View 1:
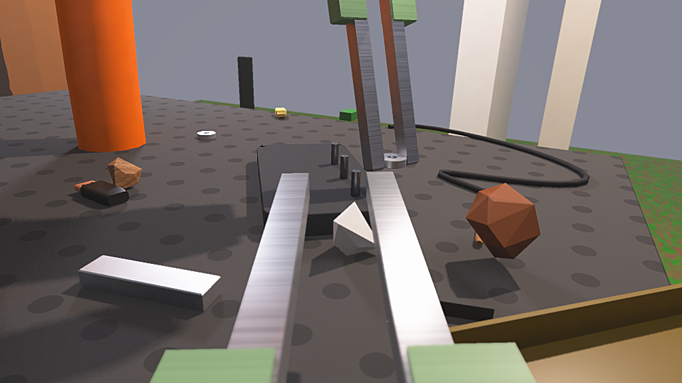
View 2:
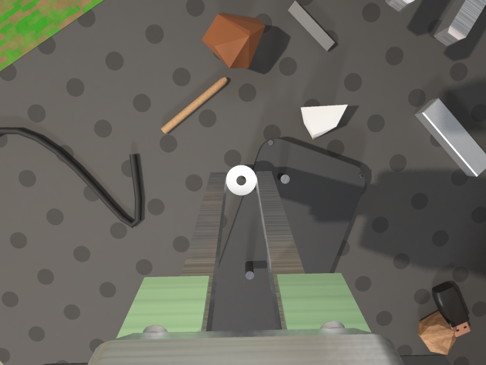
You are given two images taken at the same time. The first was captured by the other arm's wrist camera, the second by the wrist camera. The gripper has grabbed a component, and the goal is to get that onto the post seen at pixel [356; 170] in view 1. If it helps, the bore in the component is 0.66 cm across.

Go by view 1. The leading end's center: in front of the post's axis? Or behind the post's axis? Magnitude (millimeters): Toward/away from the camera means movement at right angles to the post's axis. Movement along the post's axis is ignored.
behind, 18 mm
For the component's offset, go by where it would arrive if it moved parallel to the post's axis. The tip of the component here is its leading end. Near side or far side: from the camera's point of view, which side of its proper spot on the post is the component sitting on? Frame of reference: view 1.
Far side
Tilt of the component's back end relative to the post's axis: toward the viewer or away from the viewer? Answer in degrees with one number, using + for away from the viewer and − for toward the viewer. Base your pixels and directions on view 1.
0
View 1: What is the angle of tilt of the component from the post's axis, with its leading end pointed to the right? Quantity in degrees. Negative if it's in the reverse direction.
0
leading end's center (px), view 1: (391,164)
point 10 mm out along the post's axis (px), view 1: (356,156)
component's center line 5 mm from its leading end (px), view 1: (392,157)
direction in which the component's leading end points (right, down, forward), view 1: [-0.03, 0.94, 0.35]
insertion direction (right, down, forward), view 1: [-0.03, 0.94, 0.35]
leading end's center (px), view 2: (241,179)
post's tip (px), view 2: (285,179)
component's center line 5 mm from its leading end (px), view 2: (241,180)
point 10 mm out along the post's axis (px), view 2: (287,180)
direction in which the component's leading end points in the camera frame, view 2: [-0.01, -0.10, 0.99]
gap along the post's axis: 0 mm
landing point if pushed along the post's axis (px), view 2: (241,179)
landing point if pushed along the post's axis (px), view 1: (391,164)
